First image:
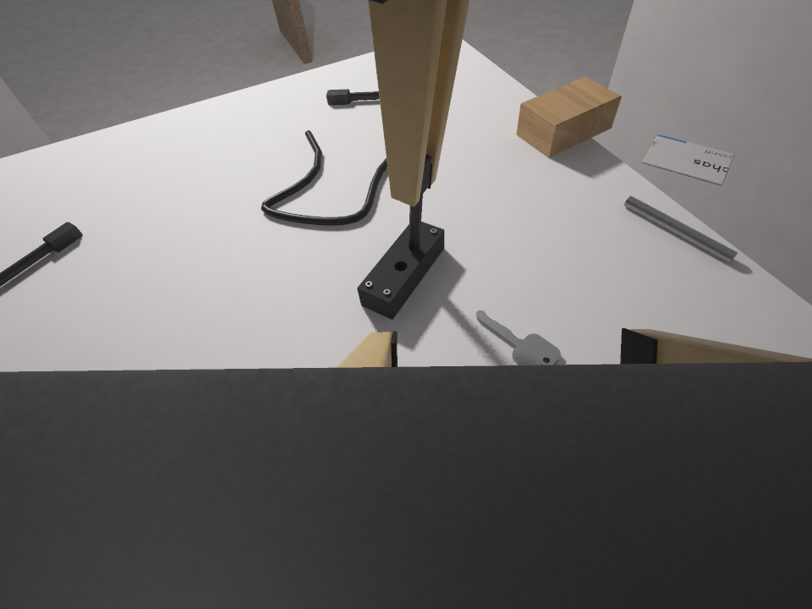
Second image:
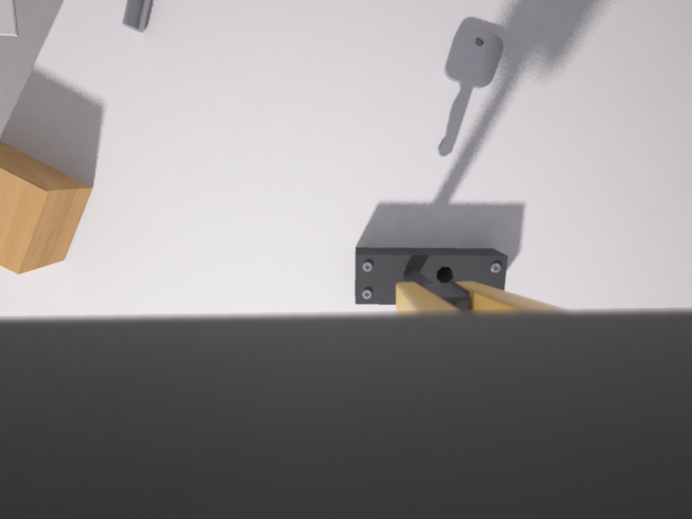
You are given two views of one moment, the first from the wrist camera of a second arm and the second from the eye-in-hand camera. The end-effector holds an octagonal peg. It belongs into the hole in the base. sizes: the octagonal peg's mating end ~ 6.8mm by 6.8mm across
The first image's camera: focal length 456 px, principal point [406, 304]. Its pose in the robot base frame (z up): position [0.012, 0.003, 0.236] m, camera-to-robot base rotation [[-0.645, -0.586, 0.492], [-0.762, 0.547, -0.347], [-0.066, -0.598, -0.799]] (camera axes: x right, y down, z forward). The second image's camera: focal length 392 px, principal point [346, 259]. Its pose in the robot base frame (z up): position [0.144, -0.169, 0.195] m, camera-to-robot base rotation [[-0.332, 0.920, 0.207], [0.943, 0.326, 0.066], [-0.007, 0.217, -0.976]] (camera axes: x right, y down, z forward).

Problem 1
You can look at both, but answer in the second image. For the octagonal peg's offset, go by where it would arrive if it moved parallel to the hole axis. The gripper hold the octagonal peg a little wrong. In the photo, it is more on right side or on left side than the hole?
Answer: Left side

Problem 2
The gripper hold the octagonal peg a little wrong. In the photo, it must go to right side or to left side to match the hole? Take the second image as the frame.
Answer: Right side

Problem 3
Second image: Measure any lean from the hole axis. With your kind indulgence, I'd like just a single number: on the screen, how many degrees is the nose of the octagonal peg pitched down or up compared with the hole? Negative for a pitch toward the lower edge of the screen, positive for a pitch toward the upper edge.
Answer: -6°

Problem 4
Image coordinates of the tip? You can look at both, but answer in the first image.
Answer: [414, 247]

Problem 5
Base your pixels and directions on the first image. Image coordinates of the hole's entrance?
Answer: [400, 266]

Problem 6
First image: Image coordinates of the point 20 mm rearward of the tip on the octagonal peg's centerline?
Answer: [415, 226]

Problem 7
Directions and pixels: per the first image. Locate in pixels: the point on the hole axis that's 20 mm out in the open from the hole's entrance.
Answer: [398, 244]

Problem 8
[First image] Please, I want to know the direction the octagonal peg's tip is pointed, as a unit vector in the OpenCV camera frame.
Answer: [-0.02, 0.55, 0.83]

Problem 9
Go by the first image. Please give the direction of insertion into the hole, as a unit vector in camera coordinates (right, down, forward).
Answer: [0.07, 0.60, 0.80]

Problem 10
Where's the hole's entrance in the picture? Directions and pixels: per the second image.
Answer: [445, 274]

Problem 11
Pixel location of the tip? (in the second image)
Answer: [410, 275]

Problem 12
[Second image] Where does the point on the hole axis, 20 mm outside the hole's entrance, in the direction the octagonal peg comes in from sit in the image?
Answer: [456, 286]

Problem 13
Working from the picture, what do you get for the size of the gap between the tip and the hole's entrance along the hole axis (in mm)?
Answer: 2 mm

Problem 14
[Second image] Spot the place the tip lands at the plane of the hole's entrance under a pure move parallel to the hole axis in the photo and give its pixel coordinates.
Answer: [410, 274]

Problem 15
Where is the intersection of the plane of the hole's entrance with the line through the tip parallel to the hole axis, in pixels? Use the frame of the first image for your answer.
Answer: [414, 249]

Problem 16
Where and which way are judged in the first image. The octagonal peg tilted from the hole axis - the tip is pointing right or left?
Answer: left

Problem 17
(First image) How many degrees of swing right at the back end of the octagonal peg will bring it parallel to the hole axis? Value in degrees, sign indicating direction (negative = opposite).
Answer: -4
